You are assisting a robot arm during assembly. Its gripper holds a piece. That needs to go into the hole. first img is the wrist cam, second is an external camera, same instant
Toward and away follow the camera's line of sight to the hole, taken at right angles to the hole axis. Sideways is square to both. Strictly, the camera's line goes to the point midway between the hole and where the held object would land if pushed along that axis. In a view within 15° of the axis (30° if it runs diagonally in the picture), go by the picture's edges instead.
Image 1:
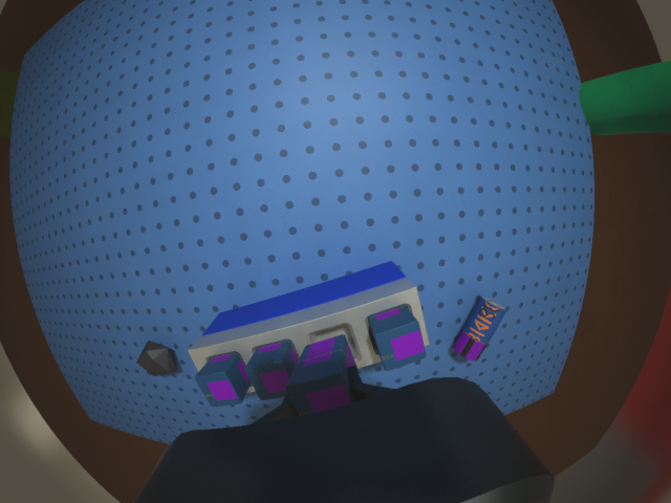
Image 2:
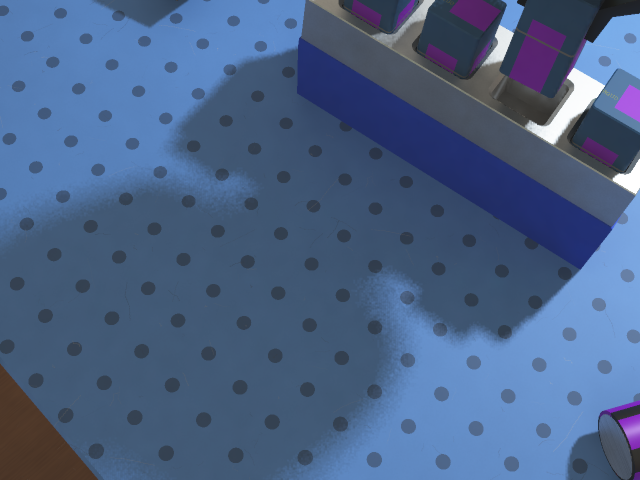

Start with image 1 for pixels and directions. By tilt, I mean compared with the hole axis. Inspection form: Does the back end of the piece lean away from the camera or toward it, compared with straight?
The back end leans 5.7° toward the camera.

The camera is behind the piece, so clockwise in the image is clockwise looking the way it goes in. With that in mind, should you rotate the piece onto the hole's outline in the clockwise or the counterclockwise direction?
Rotate it in the clockwise direction.

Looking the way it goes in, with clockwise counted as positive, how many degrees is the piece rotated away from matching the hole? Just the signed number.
-2.3

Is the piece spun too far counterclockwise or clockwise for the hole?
Counterclockwise

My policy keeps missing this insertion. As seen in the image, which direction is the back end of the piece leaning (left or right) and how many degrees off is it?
Left, 4.0 degrees

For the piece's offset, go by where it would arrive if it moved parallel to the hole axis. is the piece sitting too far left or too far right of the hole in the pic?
too far left

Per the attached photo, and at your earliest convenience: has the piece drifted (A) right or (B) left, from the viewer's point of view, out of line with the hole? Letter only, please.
B

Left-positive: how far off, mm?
2 mm
